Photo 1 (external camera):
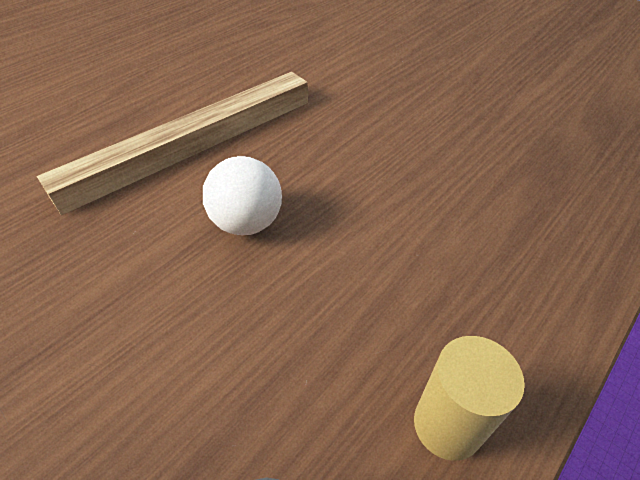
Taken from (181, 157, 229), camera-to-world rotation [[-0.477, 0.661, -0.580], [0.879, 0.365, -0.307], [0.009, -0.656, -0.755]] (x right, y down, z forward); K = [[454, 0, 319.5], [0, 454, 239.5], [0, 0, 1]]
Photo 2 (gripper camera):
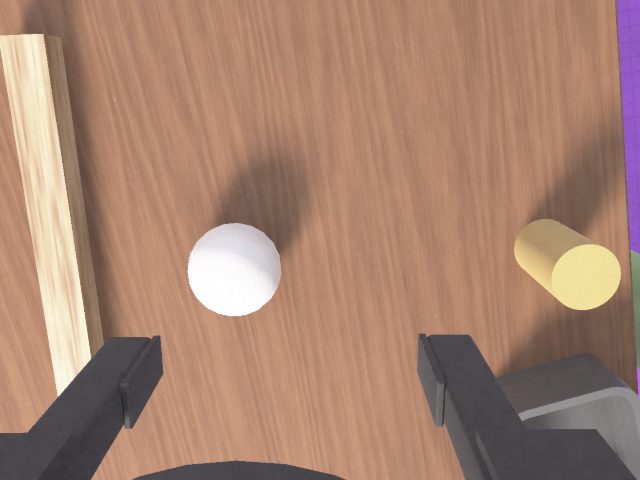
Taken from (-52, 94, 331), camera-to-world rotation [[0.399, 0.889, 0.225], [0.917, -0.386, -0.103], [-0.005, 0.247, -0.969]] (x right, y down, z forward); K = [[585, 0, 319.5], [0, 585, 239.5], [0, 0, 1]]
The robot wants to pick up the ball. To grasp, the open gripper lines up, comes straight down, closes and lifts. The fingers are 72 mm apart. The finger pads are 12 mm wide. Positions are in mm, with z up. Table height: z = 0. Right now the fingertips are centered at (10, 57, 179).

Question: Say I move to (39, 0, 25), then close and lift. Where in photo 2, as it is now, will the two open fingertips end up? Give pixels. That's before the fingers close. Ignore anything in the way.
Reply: (169, 315) and (297, 314)

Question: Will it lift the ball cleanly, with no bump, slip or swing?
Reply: No.

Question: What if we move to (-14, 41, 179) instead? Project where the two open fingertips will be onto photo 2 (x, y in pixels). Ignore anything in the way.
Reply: (69, 301) and (330, 299)

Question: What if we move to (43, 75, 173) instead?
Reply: (270, 415) and (509, 414)

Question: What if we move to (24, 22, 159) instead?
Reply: (102, 403) and (322, 401)

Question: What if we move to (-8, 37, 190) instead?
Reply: (51, 340) and (326, 337)
